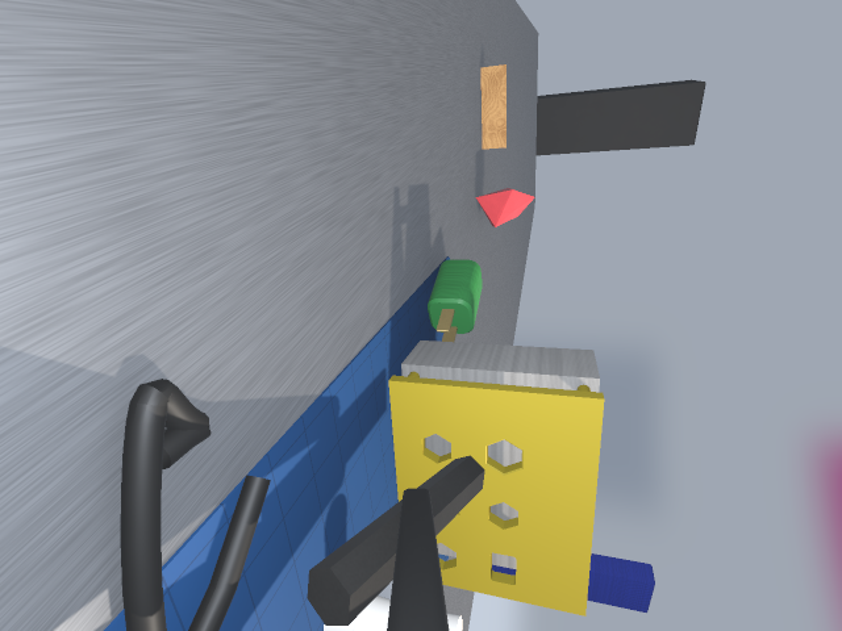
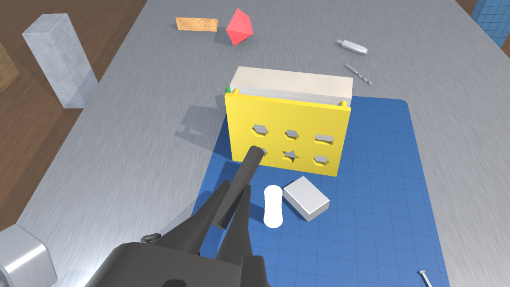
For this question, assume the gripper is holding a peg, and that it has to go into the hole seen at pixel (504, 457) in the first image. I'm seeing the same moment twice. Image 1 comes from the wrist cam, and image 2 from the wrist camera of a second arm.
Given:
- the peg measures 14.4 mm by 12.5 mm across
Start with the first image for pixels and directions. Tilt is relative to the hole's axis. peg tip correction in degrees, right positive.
-17
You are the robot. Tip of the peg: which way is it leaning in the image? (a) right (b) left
a
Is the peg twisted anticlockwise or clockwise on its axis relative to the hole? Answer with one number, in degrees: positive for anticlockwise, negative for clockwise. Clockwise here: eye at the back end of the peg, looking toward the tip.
-4
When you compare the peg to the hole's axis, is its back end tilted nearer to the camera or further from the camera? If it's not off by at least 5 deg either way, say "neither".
nearer
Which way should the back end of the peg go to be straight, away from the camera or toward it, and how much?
Away from the camera, 10 degrees.
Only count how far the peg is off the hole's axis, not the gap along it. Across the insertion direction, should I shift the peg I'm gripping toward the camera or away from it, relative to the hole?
I should shift it toward the camera.
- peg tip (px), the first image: (468, 473)
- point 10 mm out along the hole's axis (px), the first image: (501, 473)
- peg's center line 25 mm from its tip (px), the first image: (435, 502)
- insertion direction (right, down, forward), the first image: [0.28, -0.30, 0.91]
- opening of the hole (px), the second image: (259, 131)
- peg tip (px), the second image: (257, 150)
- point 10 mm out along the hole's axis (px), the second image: (257, 138)
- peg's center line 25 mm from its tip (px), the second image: (245, 173)
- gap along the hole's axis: 12.1 mm
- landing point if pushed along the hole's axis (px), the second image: (260, 140)
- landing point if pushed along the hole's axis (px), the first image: (473, 454)
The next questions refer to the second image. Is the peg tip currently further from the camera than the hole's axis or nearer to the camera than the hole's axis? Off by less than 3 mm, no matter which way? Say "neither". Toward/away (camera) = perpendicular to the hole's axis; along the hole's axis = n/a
further
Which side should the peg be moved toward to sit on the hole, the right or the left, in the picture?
left
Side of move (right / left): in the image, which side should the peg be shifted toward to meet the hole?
Left
